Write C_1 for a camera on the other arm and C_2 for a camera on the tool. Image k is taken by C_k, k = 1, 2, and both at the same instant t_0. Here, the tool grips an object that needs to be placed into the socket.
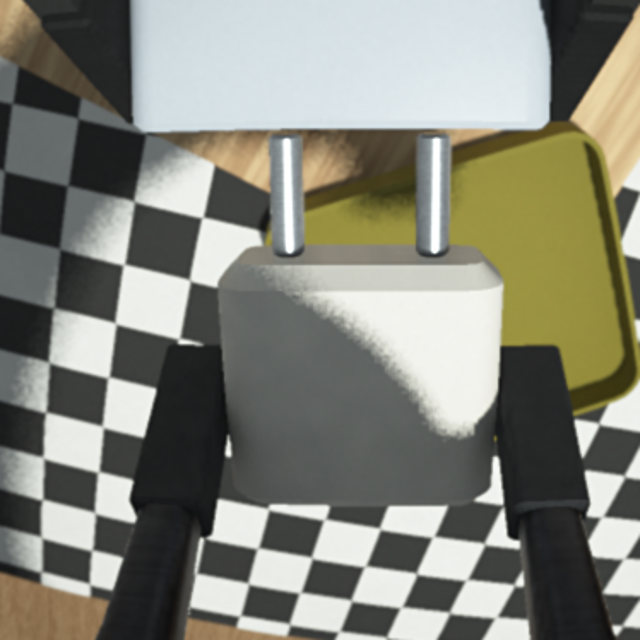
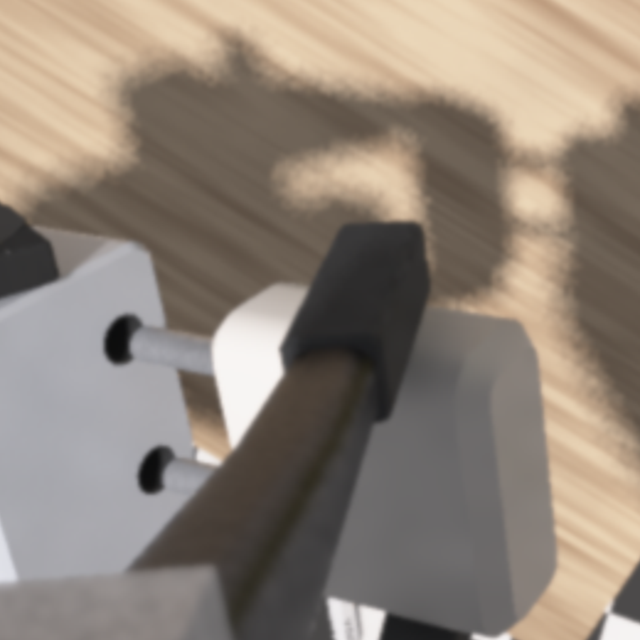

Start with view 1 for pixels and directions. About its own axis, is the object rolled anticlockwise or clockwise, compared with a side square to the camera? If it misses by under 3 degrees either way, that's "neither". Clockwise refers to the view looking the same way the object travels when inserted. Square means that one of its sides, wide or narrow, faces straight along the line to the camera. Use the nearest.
neither
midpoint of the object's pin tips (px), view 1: (359, 133)
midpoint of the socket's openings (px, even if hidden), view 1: (359, 112)
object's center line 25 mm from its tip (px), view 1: (360, 318)
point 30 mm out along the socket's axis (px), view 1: (361, 335)
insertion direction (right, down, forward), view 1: [0.00, -0.97, -0.26]
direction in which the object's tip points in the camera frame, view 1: [0.00, -0.97, -0.26]
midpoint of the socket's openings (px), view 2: (141, 406)
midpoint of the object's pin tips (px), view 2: (157, 409)
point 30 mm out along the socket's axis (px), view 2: (343, 448)
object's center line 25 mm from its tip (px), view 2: (326, 444)
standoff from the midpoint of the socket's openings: 3 mm
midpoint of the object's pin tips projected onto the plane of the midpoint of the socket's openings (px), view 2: (141, 406)
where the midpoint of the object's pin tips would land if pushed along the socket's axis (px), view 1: (359, 112)
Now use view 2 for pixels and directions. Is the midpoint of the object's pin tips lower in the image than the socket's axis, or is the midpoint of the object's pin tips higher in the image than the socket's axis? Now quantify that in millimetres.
0 mm
